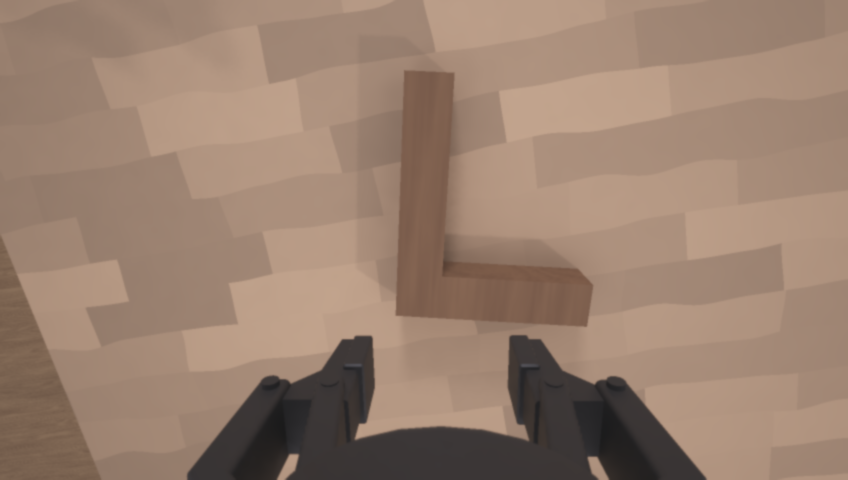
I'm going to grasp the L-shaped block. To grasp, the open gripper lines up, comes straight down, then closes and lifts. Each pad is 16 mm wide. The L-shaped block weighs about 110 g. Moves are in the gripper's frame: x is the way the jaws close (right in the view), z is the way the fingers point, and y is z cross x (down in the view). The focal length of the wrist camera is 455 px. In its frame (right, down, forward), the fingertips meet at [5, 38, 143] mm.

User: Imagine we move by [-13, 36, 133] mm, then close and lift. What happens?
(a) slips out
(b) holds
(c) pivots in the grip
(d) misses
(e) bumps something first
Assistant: e

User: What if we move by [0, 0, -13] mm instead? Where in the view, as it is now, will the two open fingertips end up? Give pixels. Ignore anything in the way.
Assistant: [367, 386] and [515, 386]

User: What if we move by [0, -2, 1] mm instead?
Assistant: [374, 353] and [507, 353]

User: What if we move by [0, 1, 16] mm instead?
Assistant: [380, 340] and [501, 339]
